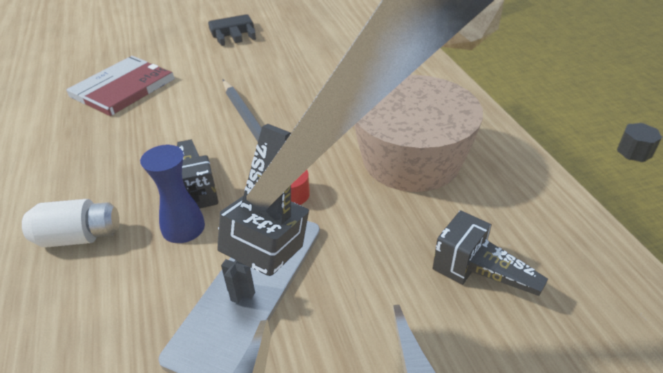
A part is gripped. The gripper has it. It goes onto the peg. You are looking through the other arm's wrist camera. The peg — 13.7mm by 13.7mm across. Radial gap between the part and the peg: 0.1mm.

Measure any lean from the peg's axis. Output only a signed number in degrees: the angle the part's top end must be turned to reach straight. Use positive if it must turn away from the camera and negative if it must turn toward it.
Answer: -8
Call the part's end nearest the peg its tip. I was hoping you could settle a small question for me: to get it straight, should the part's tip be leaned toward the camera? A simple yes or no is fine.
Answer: No
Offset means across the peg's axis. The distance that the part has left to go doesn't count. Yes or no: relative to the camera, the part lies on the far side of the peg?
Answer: No
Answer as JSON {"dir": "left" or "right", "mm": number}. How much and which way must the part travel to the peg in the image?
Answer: {"dir": "left", "mm": 12.3}
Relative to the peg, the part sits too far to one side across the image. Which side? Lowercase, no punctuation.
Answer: right
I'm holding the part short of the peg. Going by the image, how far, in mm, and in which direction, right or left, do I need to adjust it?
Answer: 12.3 mm, left
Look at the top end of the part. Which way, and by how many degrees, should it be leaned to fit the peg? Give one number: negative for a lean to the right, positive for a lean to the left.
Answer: +14°
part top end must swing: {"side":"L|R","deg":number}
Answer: {"side":"L","deg":14}
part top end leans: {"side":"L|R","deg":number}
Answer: {"side":"R","deg":14}
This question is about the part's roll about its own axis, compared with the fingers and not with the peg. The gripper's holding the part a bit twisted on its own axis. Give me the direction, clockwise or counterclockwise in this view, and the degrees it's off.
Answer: Clockwise, 16°
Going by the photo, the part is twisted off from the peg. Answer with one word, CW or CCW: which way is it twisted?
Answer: CW
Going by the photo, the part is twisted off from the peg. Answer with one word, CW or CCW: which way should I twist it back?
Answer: CCW
